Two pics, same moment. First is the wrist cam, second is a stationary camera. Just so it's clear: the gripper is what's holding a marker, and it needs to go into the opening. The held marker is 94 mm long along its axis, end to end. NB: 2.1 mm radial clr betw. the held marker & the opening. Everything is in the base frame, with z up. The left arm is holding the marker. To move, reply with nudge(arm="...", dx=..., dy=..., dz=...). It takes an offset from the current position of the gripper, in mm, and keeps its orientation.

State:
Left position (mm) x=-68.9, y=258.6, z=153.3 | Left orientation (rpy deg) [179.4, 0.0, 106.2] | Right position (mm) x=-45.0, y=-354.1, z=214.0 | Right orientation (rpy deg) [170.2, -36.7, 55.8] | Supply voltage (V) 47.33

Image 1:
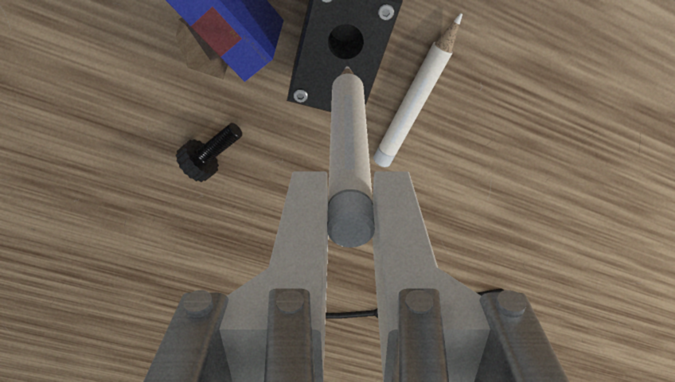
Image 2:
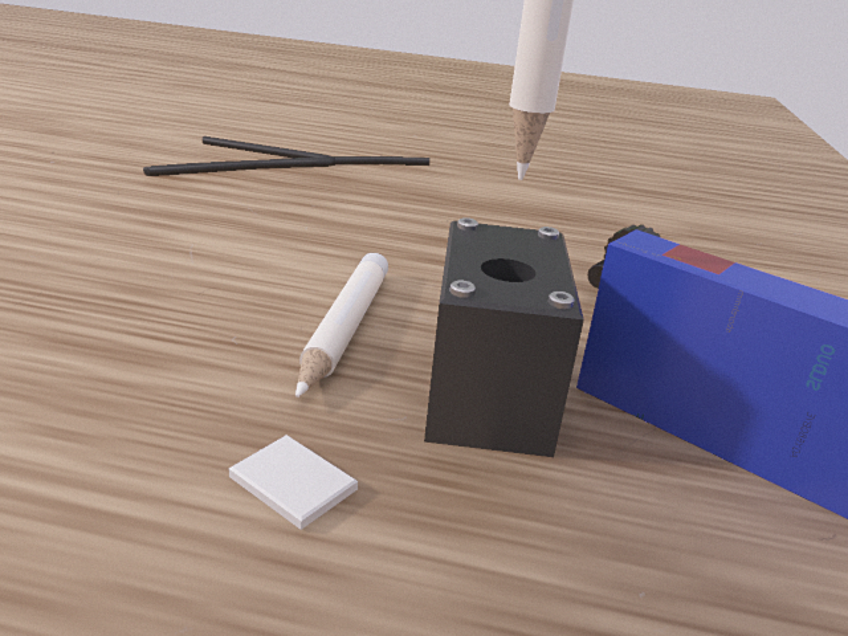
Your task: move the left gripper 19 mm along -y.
nudge(arm="left", dx=0.0, dy=-19.0, dz=0.0)
